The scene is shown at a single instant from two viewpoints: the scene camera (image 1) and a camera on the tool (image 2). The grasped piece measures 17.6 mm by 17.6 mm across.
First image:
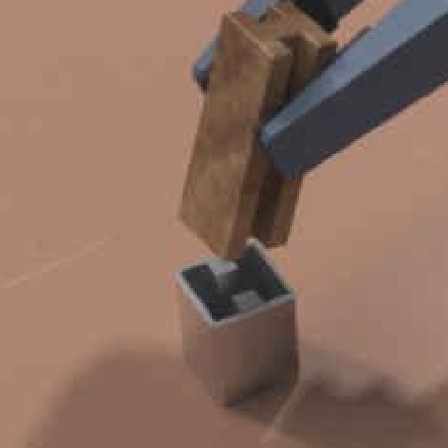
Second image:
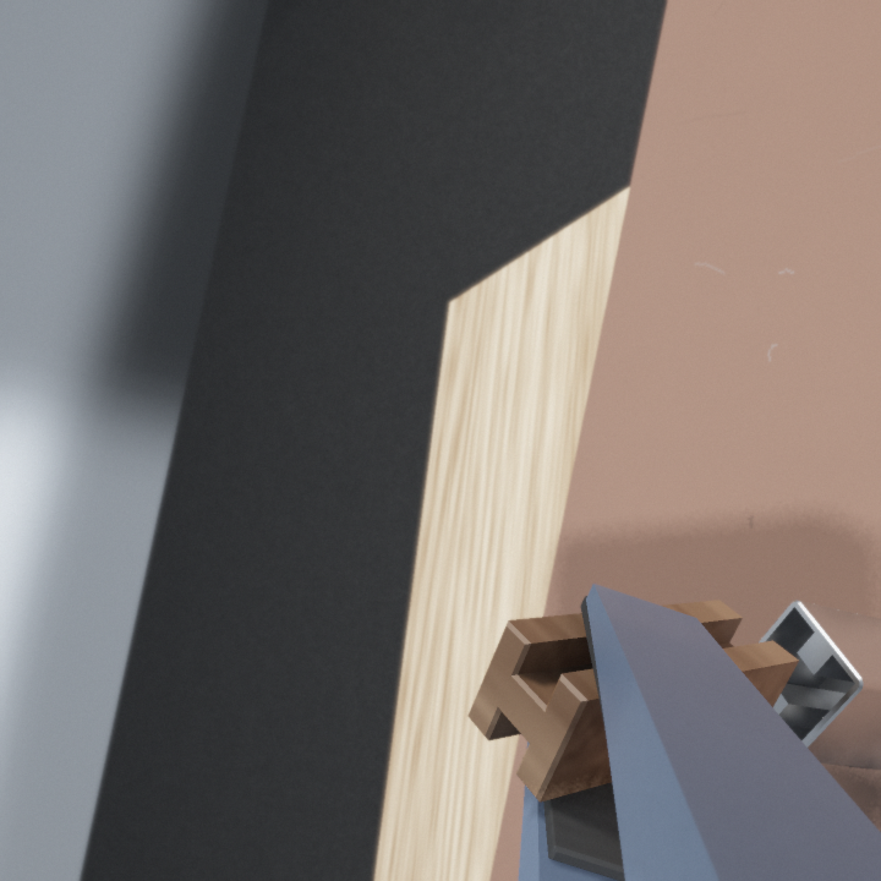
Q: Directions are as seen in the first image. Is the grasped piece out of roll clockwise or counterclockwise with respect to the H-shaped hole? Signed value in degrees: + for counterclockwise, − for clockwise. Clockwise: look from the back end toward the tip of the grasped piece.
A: 10
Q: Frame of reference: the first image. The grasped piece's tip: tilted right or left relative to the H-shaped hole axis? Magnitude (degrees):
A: 15 degrees left
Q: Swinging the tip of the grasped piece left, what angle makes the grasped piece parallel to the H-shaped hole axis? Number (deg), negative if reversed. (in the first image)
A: -15
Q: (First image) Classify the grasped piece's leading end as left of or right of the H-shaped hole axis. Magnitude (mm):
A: 0 mm
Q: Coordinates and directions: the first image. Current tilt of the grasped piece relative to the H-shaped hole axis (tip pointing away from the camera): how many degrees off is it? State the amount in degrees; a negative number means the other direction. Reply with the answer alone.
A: -5
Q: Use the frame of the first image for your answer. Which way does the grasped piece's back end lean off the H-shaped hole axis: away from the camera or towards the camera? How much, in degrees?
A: 5 degrees away
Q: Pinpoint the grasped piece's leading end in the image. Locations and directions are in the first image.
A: [231, 233]
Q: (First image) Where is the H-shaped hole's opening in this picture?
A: [234, 282]
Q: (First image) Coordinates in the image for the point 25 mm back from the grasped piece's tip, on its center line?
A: [253, 141]
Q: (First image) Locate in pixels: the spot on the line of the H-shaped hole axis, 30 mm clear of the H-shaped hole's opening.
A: [225, 182]
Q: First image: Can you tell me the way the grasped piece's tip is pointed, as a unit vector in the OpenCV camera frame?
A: [-0.23, 0.75, 0.63]
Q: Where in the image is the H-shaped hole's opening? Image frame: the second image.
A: [792, 678]
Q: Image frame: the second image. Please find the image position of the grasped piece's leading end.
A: [737, 669]
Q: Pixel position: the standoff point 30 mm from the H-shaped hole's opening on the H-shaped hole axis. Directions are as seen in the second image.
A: [671, 657]
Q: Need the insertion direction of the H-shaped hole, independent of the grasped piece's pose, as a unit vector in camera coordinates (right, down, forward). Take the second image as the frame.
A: [0.87, 0.24, 0.43]
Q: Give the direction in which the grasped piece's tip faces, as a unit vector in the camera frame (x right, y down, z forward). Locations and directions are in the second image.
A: [0.78, 0.06, 0.63]
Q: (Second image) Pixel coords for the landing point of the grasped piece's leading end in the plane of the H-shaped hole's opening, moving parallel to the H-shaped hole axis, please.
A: [795, 678]
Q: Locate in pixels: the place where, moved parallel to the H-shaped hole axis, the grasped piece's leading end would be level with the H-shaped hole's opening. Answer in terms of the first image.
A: [235, 281]
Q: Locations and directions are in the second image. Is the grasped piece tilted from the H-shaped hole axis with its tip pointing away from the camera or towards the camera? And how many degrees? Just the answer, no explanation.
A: 12 degrees away
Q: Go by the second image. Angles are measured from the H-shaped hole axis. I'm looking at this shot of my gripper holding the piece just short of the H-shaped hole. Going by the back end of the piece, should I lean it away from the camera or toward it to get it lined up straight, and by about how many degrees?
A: Away from the camera, 12°
